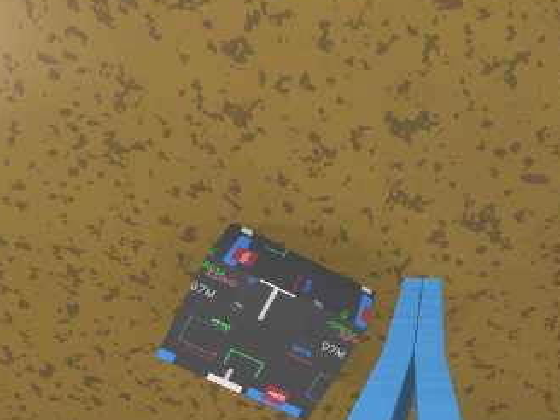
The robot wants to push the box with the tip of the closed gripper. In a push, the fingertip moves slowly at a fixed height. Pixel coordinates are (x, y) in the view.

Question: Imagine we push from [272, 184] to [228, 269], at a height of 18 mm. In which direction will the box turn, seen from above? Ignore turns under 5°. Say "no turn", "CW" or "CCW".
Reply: CCW
